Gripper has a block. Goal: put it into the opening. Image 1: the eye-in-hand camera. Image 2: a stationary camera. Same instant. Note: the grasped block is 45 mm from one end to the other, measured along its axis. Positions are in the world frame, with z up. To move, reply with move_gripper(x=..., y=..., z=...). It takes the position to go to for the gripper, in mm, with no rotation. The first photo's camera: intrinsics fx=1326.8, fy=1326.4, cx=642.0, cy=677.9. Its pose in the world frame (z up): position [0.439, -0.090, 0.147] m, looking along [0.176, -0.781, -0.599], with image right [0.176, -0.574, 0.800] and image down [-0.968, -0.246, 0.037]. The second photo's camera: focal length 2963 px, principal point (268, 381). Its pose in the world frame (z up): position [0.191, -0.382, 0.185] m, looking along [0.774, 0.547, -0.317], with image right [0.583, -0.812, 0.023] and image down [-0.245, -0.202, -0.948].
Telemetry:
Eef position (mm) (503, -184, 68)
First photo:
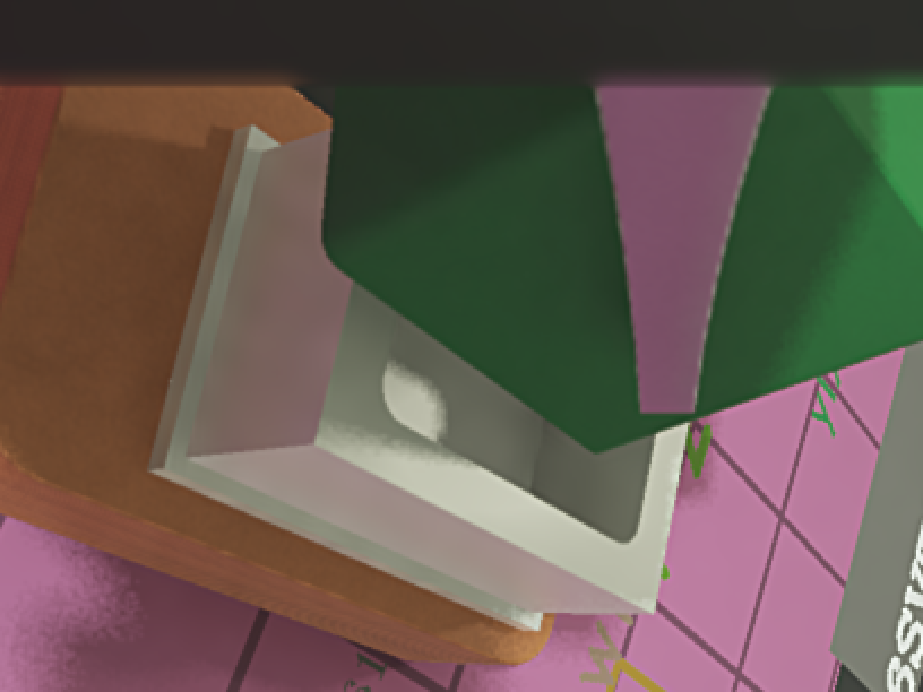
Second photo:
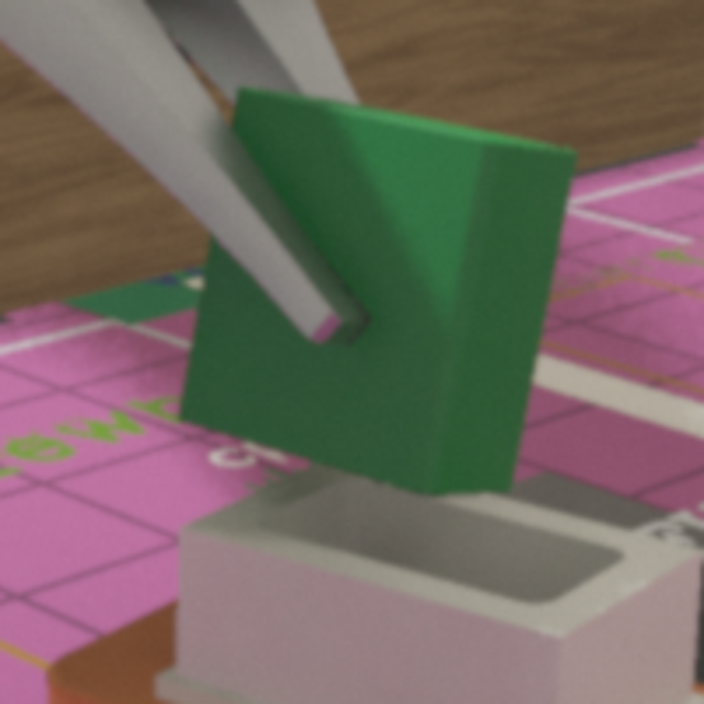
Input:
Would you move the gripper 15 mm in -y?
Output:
move_gripper(x=503, y=-199, z=68)
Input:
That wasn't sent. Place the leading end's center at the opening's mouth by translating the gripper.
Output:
move_gripper(x=499, y=-202, z=62)
